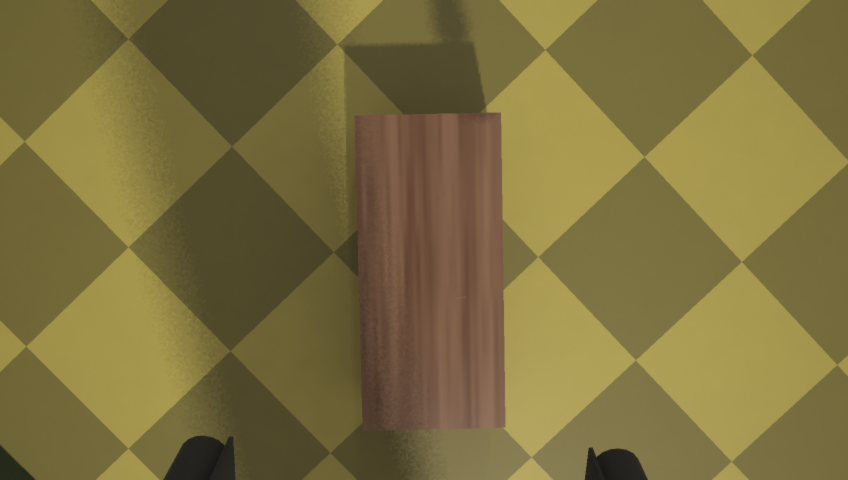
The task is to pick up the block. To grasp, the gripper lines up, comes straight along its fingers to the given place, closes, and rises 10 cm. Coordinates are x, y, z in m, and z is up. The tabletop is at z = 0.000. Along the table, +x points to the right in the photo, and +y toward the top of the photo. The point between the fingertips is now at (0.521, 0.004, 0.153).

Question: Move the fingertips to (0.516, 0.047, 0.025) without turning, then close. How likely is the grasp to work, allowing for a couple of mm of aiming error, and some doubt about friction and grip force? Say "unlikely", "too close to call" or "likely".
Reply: too close to call
